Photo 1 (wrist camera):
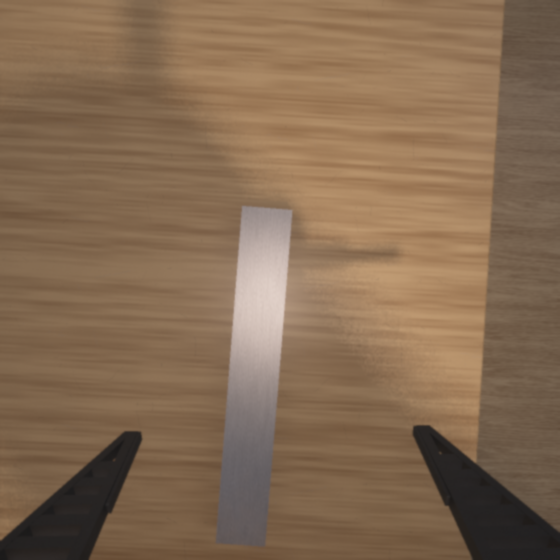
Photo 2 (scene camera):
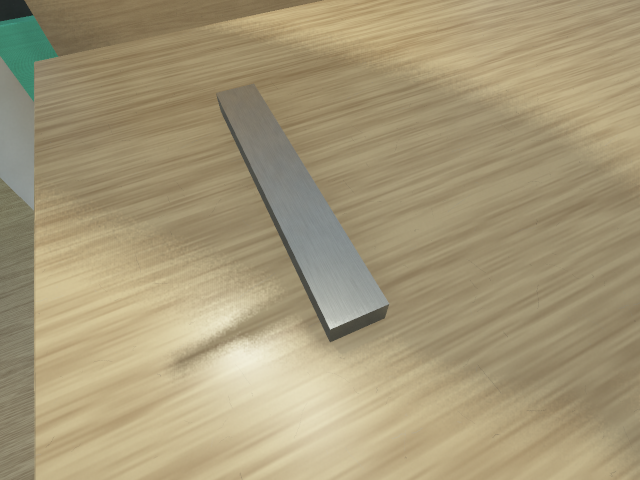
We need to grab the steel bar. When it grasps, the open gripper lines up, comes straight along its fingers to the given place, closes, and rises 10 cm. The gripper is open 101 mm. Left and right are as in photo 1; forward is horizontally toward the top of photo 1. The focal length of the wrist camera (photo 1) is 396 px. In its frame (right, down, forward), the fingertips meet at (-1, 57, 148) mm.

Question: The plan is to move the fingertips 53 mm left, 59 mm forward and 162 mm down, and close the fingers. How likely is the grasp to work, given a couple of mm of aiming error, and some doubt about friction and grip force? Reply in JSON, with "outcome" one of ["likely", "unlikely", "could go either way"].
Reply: {"outcome": "unlikely"}

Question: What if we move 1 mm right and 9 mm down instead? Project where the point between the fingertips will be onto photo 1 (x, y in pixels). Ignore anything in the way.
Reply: (280, 423)

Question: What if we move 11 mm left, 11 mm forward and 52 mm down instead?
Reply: (256, 369)

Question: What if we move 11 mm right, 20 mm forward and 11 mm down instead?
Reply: (305, 371)

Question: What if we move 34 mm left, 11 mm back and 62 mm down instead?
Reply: (212, 405)

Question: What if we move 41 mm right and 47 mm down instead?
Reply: (360, 394)

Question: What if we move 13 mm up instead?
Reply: (278, 447)

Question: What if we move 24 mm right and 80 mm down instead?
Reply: (318, 376)

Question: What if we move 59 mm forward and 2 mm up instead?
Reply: (277, 273)
